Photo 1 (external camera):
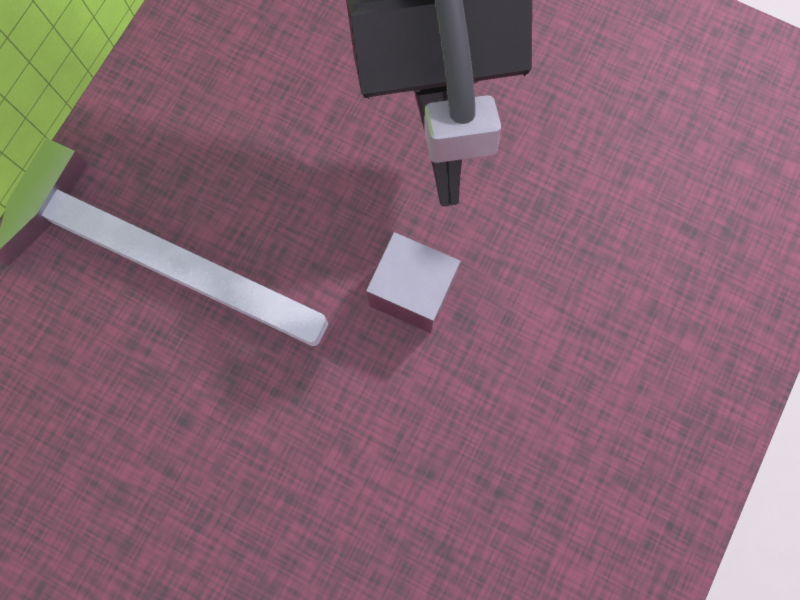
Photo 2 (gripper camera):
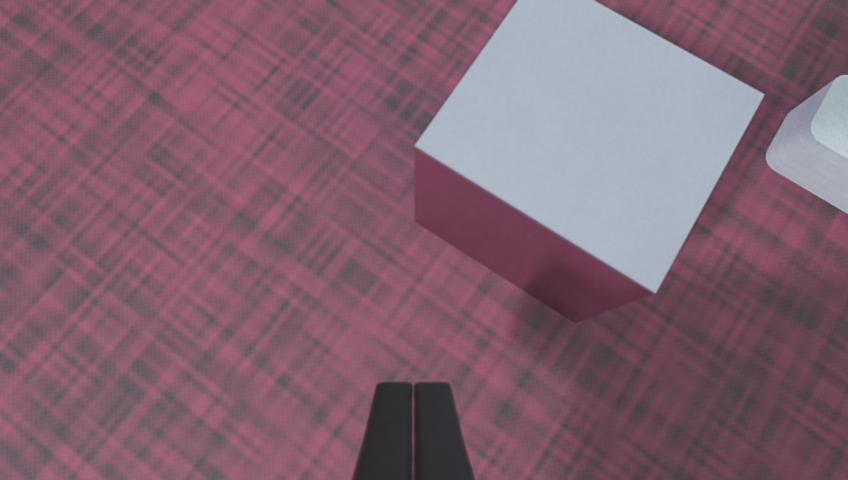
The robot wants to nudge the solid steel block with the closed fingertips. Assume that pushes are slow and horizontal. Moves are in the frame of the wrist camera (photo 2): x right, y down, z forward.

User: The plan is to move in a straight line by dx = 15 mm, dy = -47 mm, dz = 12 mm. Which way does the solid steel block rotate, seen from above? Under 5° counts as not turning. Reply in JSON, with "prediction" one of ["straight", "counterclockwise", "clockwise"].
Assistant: {"prediction": "clockwise"}

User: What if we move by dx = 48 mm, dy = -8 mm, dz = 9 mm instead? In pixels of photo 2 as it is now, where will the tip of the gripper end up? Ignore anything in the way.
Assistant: (671, 343)
